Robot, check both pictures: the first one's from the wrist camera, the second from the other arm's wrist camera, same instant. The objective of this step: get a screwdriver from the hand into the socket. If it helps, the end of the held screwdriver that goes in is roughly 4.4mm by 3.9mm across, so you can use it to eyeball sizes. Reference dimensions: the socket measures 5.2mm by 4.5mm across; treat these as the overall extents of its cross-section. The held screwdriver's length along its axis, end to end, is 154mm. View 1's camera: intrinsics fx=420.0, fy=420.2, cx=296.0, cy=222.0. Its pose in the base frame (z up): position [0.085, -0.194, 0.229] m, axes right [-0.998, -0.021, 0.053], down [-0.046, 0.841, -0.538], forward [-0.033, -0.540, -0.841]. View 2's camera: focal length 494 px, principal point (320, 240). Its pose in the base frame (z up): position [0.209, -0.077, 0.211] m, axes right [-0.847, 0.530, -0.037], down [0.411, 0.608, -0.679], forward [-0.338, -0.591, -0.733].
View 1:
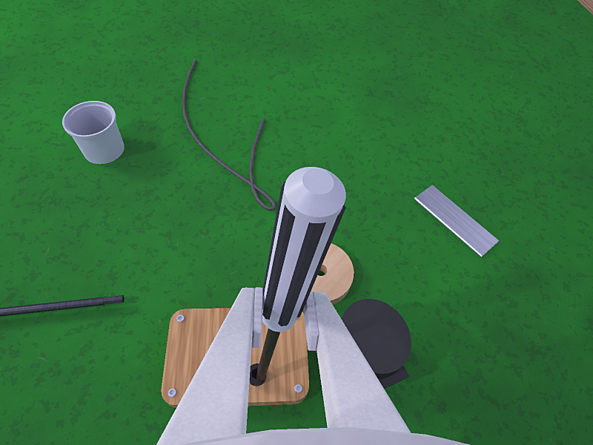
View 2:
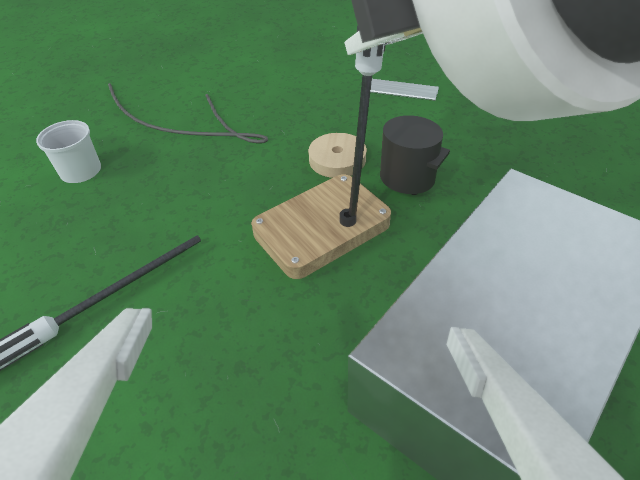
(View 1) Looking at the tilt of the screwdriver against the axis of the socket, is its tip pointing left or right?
left
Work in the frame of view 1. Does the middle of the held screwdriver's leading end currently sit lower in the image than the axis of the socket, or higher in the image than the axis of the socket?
lower
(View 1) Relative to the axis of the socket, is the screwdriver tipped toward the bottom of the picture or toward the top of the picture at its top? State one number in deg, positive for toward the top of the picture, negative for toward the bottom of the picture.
0
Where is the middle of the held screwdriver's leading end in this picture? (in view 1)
(260, 376)
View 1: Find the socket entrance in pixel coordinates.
(256, 373)
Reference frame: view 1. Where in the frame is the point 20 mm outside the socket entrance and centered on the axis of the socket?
(255, 363)
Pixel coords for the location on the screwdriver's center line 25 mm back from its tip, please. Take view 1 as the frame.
(264, 363)
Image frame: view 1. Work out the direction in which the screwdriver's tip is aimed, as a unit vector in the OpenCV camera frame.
[-0.14, 0.54, 0.83]
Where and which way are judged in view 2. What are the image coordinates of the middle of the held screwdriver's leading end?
(352, 214)
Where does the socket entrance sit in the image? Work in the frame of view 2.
(348, 214)
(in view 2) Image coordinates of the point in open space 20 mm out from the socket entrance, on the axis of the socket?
(348, 187)
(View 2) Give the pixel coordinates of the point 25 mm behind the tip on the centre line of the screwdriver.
(356, 178)
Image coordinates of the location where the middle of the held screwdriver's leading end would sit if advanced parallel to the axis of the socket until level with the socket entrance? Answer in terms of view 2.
(352, 214)
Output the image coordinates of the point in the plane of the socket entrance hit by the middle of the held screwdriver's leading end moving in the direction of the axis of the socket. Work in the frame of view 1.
(260, 377)
